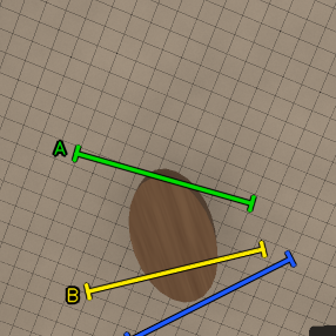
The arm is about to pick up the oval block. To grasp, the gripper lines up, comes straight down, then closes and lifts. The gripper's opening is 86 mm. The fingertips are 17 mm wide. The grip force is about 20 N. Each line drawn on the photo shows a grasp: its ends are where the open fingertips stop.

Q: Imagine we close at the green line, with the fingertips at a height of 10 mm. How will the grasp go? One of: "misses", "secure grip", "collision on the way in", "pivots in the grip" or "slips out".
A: slips out
